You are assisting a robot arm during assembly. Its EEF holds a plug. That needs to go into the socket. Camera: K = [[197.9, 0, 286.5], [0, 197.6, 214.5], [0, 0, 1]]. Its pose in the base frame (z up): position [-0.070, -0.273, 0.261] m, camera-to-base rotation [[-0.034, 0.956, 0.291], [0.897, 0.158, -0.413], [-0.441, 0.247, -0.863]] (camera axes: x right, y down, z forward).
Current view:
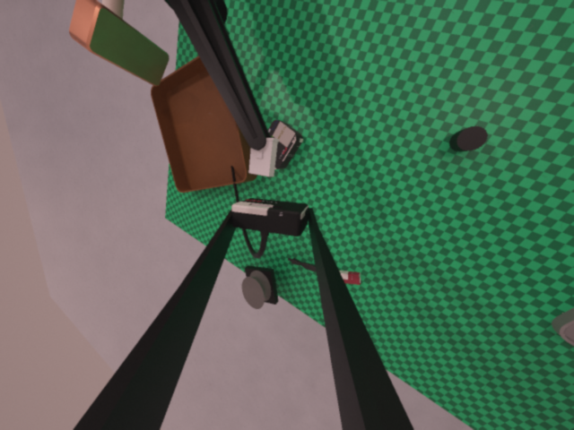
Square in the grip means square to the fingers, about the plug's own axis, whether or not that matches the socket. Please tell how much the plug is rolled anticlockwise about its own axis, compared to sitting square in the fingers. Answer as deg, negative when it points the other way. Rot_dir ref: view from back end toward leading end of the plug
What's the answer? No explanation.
-26

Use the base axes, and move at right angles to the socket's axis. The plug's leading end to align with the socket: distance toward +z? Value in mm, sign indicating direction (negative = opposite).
16

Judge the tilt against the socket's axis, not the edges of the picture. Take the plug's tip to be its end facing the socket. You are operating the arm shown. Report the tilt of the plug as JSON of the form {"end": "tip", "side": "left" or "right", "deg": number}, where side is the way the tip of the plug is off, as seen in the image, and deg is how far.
{"end": "tip", "side": "left", "deg": 5}

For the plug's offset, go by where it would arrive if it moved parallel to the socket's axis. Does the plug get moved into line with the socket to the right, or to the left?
right

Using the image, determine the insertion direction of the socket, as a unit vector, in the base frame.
[1.00, 0.00, 0.03]

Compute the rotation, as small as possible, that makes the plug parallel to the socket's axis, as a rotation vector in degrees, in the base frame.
[0, 4, 3]

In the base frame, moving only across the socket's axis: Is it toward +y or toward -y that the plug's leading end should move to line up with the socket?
+y

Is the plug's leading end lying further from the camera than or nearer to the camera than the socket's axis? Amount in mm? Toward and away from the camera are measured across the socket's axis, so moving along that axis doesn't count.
Can't tell exactly from this view: probably between 16 mm further and 30 mm further. I'd look again from closer, or from another side.

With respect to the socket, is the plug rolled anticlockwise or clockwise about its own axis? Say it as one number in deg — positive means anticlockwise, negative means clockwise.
-26

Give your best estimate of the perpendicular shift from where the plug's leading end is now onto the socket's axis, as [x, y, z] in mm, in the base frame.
[-0.5, 14.6, 15.9]

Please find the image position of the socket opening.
(265, 205)

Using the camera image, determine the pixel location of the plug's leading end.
(260, 175)

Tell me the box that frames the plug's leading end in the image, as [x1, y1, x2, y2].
[248, 173, 273, 177]

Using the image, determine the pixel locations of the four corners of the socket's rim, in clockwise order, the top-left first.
(247, 204), (251, 203), (283, 206), (280, 208)

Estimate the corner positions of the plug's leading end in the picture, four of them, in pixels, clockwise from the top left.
(248, 173), (253, 173), (273, 177), (268, 176)

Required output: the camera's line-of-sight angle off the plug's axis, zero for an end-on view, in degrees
87

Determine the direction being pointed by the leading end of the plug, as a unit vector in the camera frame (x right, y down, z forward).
[-0.13, 0.97, 0.23]

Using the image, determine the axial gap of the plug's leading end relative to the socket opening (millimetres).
19

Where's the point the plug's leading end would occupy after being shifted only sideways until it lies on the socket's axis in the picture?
(266, 177)

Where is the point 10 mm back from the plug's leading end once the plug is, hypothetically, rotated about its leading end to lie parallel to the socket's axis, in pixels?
(261, 161)

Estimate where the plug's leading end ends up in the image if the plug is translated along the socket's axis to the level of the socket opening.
(260, 199)
